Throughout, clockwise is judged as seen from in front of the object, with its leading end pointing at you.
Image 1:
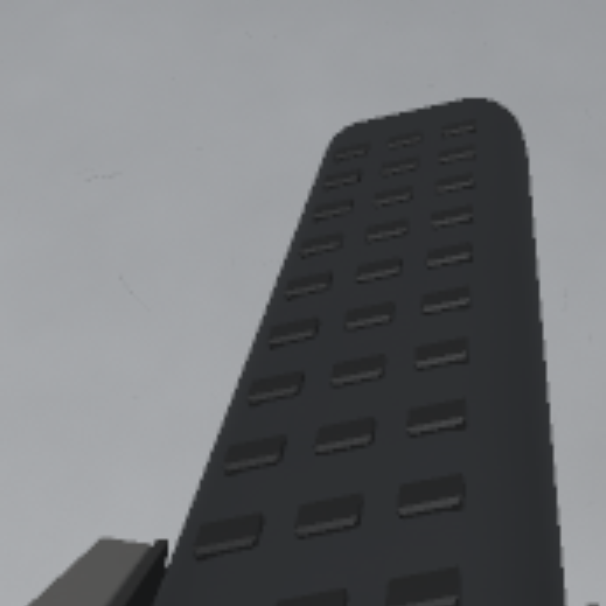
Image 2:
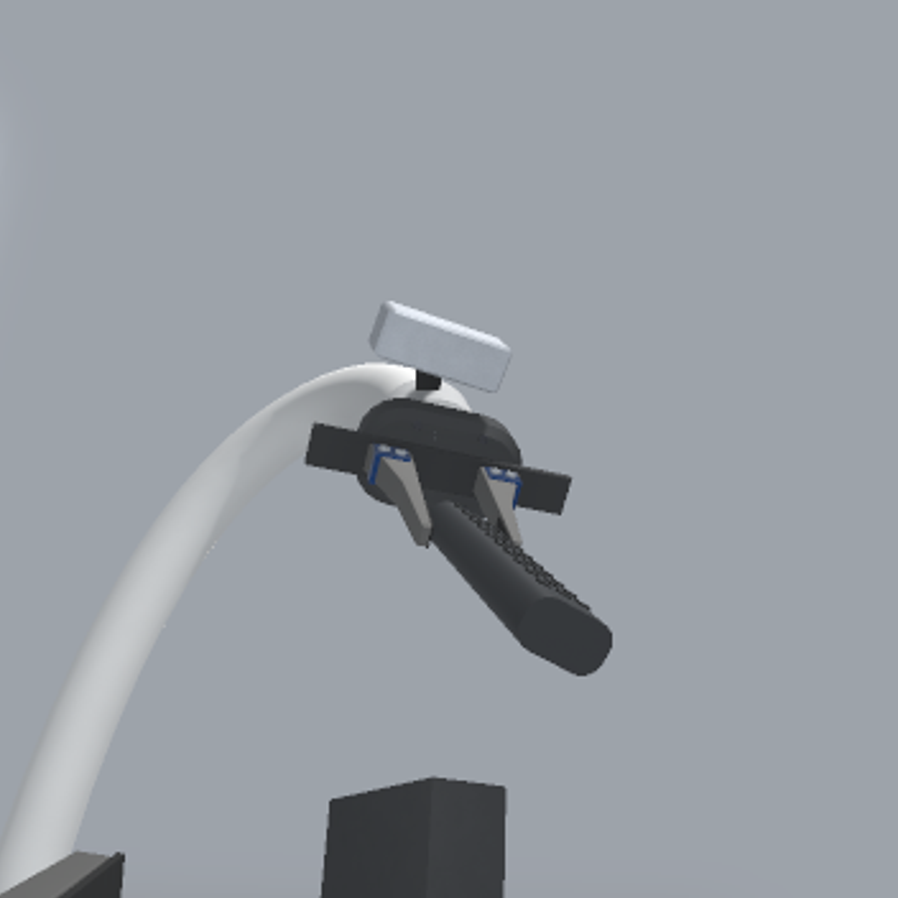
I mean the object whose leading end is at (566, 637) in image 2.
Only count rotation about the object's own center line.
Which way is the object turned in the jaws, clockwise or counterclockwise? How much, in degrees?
clockwise, 18°
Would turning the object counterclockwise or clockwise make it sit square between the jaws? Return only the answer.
counterclockwise
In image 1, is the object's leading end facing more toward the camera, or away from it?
away
